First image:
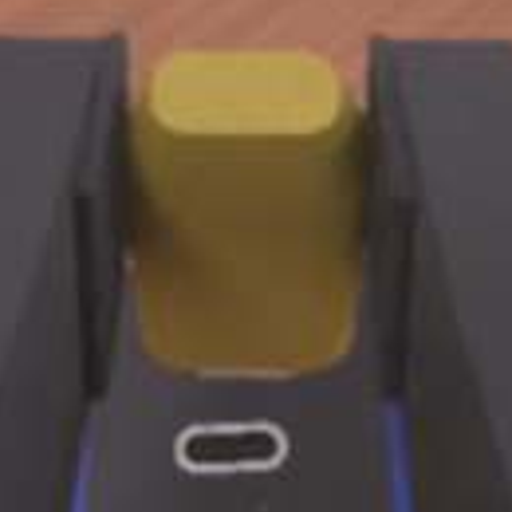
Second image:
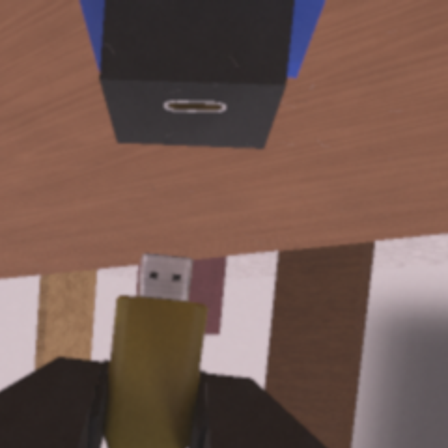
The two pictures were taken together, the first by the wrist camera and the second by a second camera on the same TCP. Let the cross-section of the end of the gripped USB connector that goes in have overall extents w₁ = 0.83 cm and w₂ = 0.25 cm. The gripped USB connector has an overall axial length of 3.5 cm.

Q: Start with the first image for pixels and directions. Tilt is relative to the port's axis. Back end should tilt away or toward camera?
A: toward

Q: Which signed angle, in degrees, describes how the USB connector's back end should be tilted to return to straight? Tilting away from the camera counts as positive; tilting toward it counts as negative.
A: -3°

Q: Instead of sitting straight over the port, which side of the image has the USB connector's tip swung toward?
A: Left

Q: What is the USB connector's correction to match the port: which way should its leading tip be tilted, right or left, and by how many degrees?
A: Right, 2 degrees

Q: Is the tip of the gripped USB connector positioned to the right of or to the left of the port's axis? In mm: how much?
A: 2 mm right

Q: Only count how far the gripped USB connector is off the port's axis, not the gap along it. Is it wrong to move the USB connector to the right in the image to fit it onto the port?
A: Yes

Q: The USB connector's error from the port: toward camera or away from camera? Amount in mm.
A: Toward camera, 2 mm.

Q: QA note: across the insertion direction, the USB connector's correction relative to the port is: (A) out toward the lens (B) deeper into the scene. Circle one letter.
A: B

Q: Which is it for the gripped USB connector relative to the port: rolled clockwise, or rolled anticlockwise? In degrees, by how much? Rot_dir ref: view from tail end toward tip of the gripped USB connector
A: 3° clockwise
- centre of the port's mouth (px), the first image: [230, 447]
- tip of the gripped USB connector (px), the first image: [247, 362]
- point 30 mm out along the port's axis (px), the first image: [210, 313]
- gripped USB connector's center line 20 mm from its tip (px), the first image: [246, 230]
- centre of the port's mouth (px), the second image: [194, 106]
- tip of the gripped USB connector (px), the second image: [167, 256]
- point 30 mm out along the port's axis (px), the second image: [178, 298]
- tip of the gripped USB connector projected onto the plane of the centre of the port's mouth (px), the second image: [180, 102]
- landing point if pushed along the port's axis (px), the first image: [257, 461]
